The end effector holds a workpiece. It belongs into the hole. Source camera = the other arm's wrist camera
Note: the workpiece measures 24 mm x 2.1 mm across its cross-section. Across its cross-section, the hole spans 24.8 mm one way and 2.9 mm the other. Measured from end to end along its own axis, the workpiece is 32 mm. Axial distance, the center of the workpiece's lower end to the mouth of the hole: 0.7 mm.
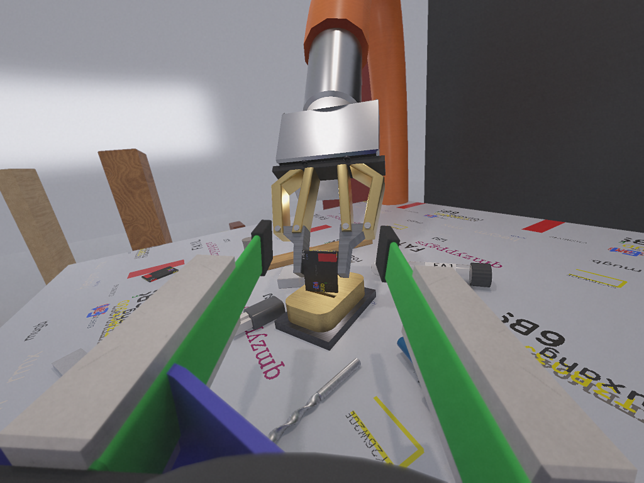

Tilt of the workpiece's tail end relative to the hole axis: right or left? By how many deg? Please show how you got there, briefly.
Bottom at [321, 291]
30 mm back along its center line: [319, 253]
If it were straight, that would be at [317, 252]
The difference has a component of 1.6 px right
At about 1.46 px/mm, that's 1.6 / 1.46 = 1.1 mm
Its tail end leans asin(1.1 / 30) = 2° that way, so its bottom points left
Answer: Right, 2 degrees
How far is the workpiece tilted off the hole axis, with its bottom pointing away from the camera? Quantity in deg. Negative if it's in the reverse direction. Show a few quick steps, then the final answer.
If it were straight, the workpiece would be seen about 61° from end-on
It's seen about 59° from end-on
Its tail end leans 61 - 59 = 2° closer to the camera, so its bottom points farther from the camera
Answer: 2
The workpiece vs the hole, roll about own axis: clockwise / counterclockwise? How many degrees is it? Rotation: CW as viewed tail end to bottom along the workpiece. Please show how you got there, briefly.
Across its bottom, its midline runs from [306, 290] to [338, 292]
Matched to the hole, that would run from [308, 287] to [336, 295]
So it's rolled about 21° counterclockwise
Answer: Counterclockwise, 21 degrees
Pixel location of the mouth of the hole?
[320, 292]
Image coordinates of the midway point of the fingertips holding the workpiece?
[321, 275]
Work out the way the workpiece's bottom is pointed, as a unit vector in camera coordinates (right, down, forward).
[0.06, 0.94, 0.35]
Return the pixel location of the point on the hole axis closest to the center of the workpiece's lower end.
[320, 291]
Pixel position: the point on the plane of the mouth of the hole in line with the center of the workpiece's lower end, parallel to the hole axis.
[322, 292]
